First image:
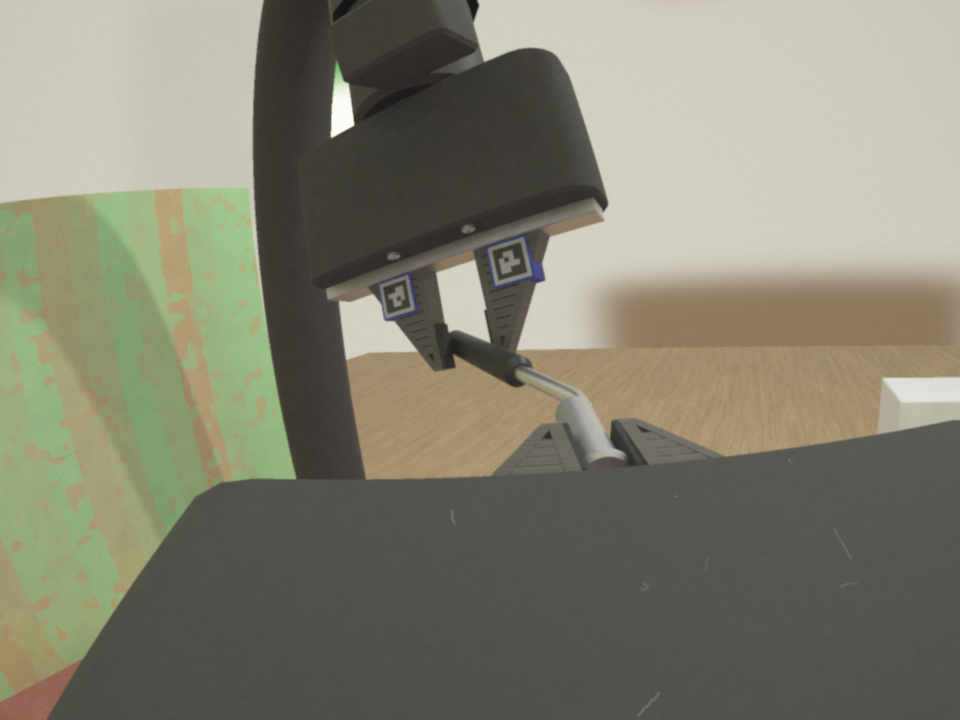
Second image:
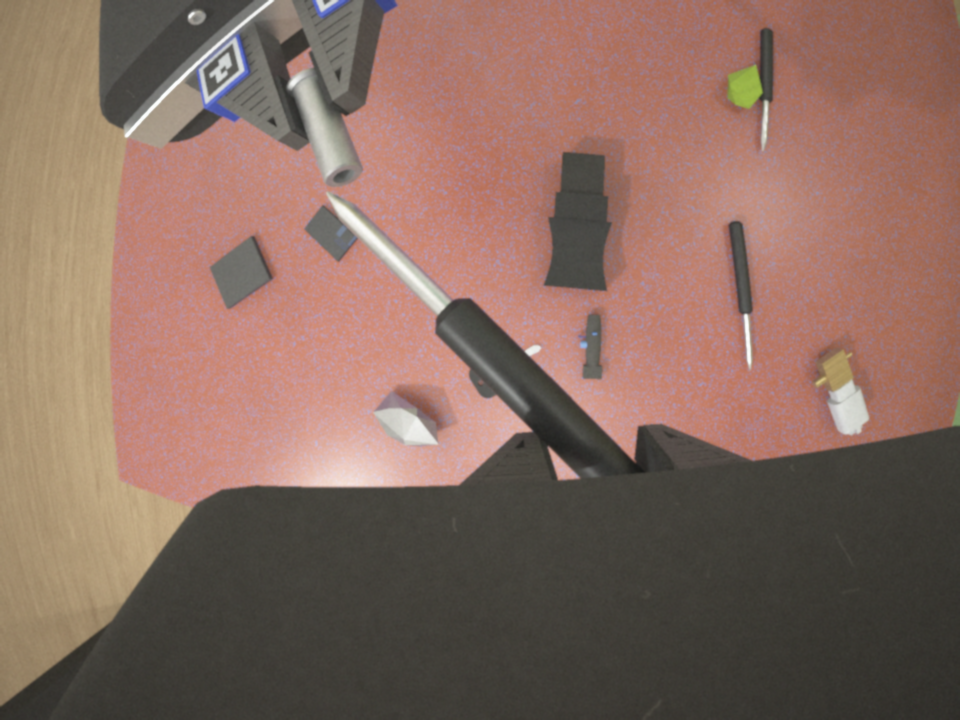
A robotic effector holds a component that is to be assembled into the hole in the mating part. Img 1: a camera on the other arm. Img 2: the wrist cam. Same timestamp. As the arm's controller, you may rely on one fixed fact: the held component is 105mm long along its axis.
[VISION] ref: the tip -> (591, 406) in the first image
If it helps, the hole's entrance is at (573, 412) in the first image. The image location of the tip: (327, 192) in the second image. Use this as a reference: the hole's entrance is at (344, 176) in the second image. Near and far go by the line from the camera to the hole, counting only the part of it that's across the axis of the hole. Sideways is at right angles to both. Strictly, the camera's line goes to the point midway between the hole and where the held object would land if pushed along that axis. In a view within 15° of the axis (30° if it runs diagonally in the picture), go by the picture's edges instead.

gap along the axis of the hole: 1.6 mm
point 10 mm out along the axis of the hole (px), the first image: (565, 396)
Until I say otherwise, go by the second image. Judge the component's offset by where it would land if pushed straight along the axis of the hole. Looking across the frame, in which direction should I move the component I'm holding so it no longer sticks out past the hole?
To the right.
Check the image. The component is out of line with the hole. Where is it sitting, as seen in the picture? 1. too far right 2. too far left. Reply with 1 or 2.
2
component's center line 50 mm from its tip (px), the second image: (480, 343)
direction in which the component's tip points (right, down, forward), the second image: [-0.71, -0.70, 0.07]
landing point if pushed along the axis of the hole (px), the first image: (593, 408)
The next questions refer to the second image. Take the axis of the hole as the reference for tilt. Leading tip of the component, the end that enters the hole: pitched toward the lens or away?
Away
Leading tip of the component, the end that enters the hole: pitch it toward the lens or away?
Toward the lens
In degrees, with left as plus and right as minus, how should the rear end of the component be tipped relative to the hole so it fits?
+21.4°
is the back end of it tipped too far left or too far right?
right
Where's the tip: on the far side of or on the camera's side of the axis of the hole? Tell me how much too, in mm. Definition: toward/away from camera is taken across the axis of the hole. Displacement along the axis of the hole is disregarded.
far side, 1.4 mm
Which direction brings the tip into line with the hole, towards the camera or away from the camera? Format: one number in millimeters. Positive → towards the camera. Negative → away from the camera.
1.4
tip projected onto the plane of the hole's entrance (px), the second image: (325, 186)
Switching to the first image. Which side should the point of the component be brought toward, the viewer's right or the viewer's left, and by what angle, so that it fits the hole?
The viewer's left, 21.2°
